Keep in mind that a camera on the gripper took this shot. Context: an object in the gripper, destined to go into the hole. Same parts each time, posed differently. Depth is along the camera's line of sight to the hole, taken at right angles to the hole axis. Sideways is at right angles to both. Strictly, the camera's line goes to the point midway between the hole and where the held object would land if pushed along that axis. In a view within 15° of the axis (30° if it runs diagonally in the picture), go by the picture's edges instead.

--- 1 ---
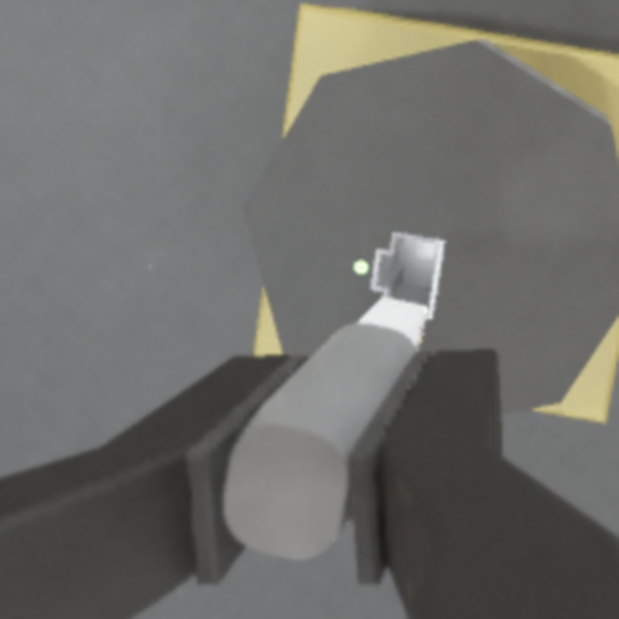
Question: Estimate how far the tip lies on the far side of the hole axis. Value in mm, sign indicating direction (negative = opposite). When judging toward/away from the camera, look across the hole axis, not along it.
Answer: 2
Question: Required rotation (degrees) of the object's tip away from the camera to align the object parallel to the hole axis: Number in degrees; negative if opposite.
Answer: -0.6
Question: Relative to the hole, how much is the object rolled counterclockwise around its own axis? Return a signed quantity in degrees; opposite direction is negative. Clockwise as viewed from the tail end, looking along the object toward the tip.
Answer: -1.3
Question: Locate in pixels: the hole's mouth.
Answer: (412, 275)
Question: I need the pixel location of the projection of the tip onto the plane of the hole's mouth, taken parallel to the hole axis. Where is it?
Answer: (421, 297)
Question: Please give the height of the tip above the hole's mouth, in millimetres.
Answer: 21 mm

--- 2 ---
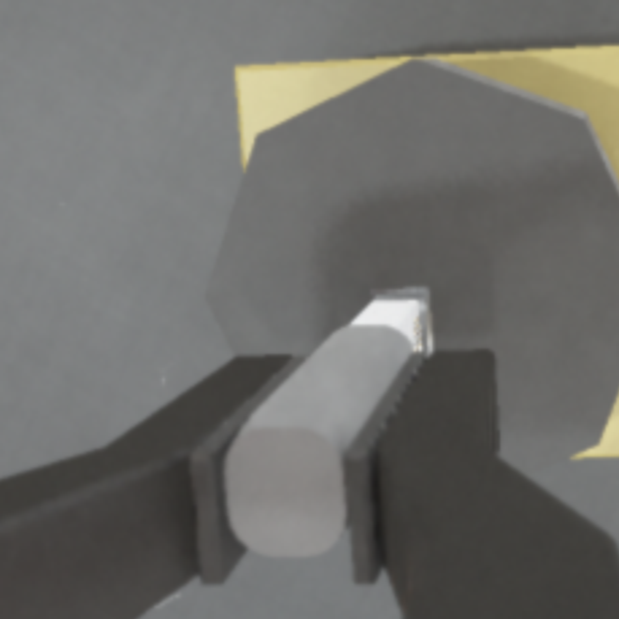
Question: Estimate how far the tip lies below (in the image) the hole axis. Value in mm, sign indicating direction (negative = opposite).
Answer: 0
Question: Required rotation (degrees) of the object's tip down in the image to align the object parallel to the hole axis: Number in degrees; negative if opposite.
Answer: 0.0
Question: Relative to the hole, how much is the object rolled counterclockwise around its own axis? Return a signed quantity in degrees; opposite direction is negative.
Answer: 0.0
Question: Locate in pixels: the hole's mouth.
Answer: (402, 334)
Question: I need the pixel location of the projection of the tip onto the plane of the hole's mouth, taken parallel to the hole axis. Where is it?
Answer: (402, 334)
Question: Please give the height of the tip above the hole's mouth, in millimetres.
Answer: 3 mm
